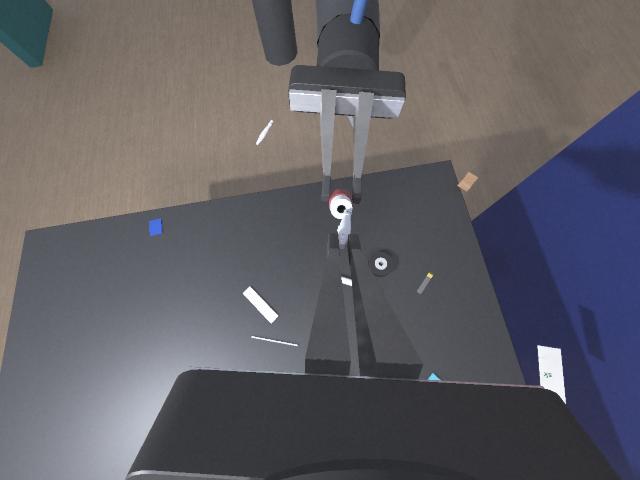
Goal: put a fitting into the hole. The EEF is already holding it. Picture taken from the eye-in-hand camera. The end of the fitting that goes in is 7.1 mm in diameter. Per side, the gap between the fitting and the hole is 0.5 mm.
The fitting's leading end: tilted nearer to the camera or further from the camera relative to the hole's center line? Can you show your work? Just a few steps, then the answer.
Leading end at (347, 212)
50 mm back along its center line: (343, 238)
If it were straight, that would be at (351, 238)
The difference has a component of 1.5 px nearer to the camera
At about 1.13 px/mm, that's 1.5 / 1.13 = 1.3 mm
Its back end leans asin(1.3 / 50) = 1° that way, so its leading end points further from the camera
Answer: Further
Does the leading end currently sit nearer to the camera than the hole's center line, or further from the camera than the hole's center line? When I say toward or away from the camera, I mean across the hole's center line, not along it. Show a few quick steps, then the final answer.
Leading end at (347, 212), hole at (341, 209)
Gap along the axis ≈ 4.0 mm
Pushed straight in, it lands at (347, 210)
Its miss has a component of 2.4 px further from the camera
Scale that way ≈ 0.99 px/mm
Offset = 2.4 / 0.99 = 2.4 mm
Answer: Further
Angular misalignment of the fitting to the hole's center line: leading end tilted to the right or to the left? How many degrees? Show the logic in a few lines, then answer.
Leading end at (347, 212)
50 mm back along its center line: (343, 238)
If it were straight, that would be at (351, 238)
The difference has a component of 8.5 px to the left
At about 1.31 px/mm, that's 8.5 / 1.31 = 6.5 mm
Its back end leans asin(6.5 / 50) = 7° that way, so its leading end points to the right
Answer: Right, 7°
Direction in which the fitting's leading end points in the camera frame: [0.18, -0.50, 0.85]
